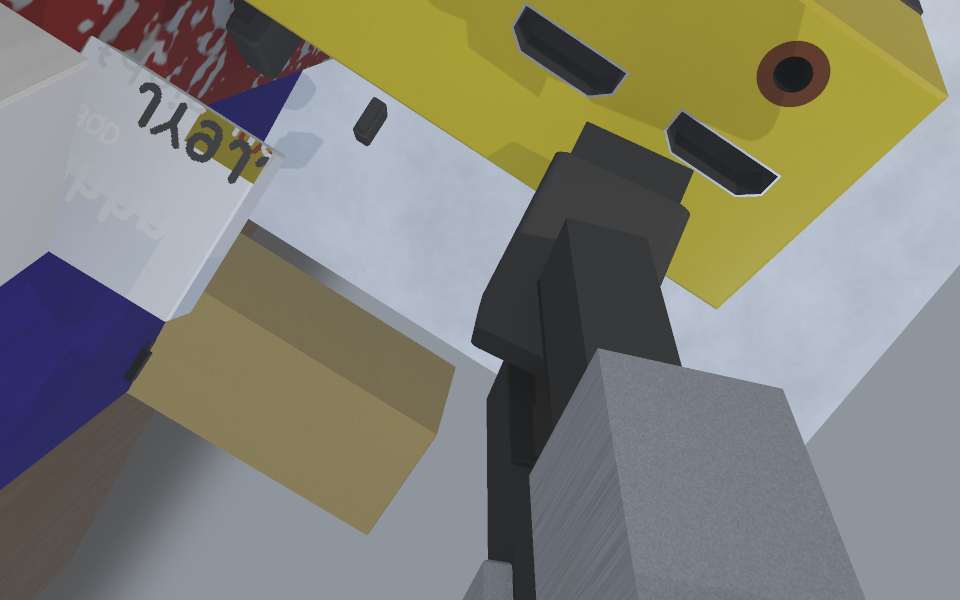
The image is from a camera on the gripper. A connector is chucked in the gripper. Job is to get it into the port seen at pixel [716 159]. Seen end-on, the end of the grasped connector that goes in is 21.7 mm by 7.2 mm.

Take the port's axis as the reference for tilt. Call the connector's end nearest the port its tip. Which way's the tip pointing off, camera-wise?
Toward the camera.
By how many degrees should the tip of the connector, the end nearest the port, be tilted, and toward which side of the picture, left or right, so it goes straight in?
8° to the left
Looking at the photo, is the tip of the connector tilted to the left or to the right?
To the right.
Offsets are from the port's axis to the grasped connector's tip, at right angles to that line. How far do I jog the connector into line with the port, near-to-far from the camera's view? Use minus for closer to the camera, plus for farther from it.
+1.5 mm
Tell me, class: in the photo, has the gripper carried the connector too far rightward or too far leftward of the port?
It has carried it too far leftward.
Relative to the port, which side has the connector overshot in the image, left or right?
Left
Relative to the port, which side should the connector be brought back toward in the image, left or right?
Right
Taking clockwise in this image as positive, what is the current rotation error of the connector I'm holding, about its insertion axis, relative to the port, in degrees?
-12°
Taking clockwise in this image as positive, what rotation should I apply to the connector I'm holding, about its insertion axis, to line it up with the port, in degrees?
+12°
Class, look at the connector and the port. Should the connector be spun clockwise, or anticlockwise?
clockwise
